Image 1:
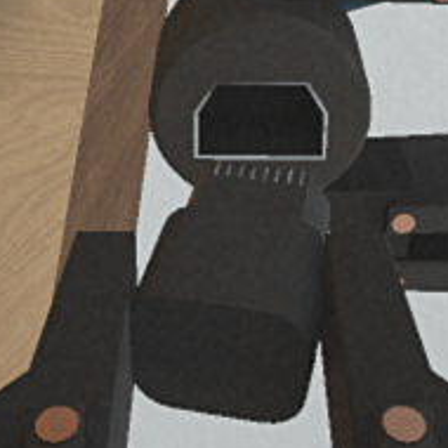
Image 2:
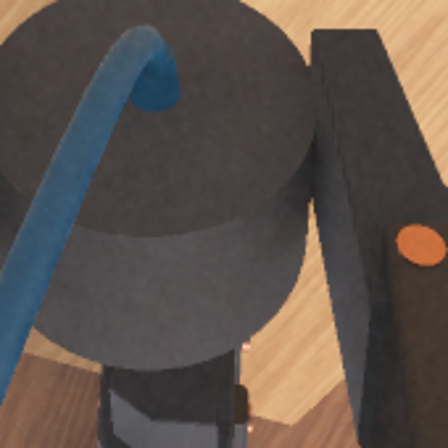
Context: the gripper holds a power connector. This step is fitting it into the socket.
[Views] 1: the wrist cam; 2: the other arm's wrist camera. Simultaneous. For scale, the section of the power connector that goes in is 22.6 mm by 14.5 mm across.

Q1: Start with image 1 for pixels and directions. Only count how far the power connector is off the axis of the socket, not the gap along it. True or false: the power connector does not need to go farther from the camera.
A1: True
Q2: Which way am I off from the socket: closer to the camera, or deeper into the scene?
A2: Deeper into the scene.
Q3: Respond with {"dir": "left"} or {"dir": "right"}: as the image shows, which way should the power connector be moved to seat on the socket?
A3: {"dir": "right"}
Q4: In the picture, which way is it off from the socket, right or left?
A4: left
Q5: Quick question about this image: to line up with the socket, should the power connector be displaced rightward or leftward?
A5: It should be displaced rightward.
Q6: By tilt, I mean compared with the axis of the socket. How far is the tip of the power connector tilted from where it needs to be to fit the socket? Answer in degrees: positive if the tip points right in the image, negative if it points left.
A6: +11°
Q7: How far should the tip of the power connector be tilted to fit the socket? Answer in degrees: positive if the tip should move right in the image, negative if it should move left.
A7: -11°
